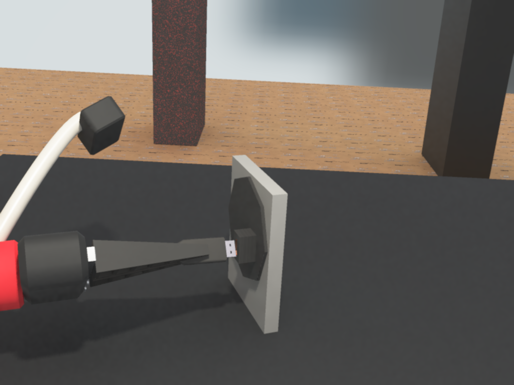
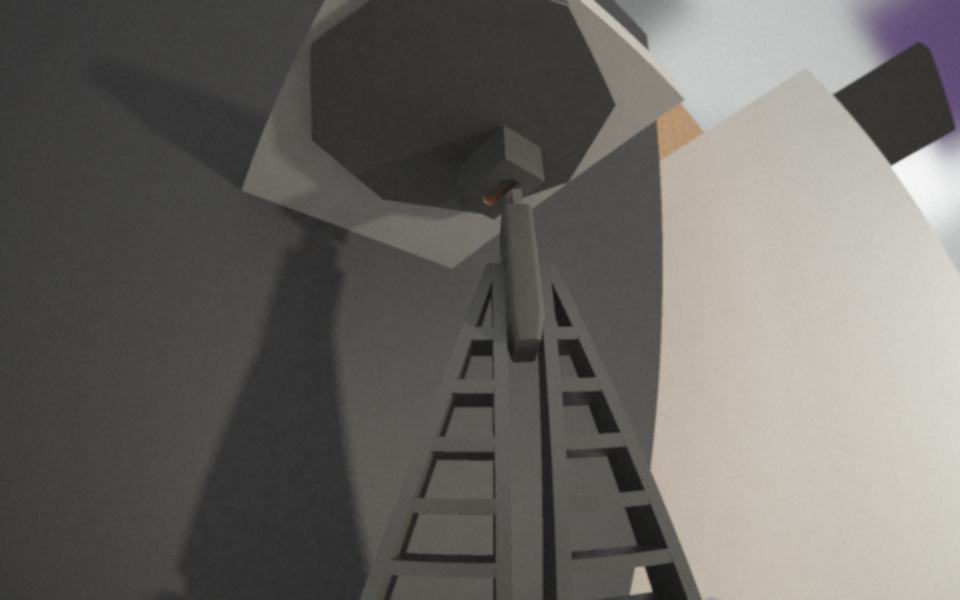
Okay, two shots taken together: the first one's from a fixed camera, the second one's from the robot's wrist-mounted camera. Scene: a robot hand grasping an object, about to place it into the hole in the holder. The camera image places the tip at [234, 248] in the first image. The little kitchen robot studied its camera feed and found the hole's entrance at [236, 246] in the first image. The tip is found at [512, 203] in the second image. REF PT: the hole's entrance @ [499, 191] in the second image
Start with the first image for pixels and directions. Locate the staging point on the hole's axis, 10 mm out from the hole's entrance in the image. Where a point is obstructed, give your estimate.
[225, 248]
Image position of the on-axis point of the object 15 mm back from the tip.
[217, 250]
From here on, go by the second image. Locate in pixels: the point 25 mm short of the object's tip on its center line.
[518, 268]
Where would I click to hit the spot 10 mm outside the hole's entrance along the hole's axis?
[500, 215]
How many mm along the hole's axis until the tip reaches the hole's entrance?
3.0 mm
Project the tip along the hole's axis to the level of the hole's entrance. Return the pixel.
[512, 196]
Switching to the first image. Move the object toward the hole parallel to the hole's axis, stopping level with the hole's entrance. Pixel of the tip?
[237, 248]
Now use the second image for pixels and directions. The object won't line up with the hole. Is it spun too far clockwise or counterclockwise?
It's spun 37° too far counterclockwise.
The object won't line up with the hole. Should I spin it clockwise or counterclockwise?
Spin it 37° clockwise.
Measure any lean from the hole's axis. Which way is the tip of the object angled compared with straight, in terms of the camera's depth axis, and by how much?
Away from the camera, 2°
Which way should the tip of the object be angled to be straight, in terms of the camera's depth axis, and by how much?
Toward the camera, 2°
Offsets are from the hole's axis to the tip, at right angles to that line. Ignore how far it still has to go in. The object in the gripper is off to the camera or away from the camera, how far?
Away from the camera, 2.7 mm.
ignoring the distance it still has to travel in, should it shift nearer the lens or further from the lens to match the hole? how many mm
nearer the lens, 2.7 mm
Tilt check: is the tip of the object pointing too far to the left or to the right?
left
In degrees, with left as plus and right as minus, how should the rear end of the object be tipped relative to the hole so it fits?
+2°
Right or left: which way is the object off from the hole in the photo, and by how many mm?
Right, 4.1 mm
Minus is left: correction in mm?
-4.1 mm
